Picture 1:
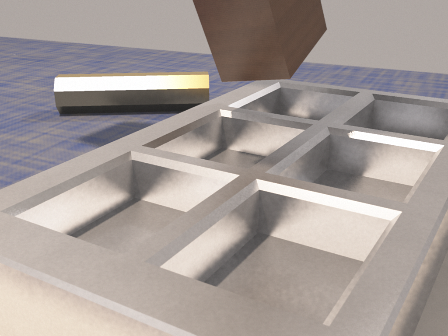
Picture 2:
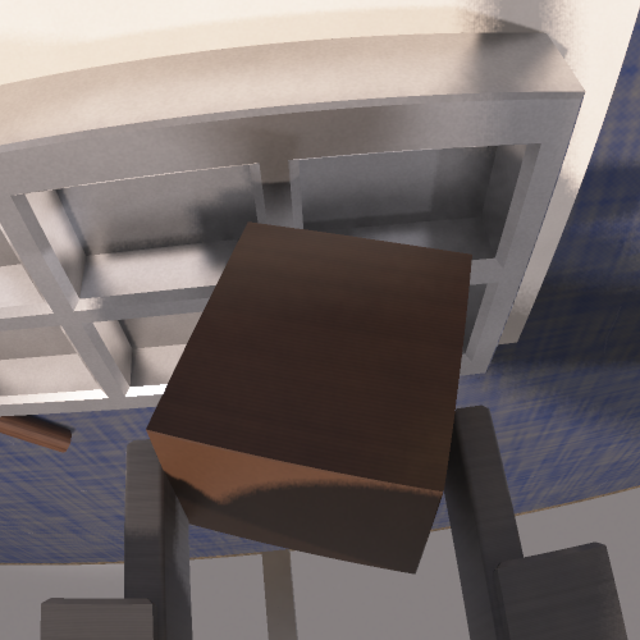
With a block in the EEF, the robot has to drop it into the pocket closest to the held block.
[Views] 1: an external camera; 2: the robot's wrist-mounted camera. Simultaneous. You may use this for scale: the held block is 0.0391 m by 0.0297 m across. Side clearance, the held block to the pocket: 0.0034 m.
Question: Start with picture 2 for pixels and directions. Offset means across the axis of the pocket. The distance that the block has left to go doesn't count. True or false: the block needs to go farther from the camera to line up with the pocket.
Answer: True
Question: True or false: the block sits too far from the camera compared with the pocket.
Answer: False
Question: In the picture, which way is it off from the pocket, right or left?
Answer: left
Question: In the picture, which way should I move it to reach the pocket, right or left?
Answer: right
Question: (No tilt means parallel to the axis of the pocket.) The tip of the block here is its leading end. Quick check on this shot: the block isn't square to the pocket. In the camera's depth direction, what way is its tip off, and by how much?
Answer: Away from the camera, 13°
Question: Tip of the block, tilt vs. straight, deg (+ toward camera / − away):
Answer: -13°
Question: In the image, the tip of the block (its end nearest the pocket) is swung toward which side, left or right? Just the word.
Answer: right
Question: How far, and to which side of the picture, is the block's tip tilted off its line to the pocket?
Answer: 17° to the right
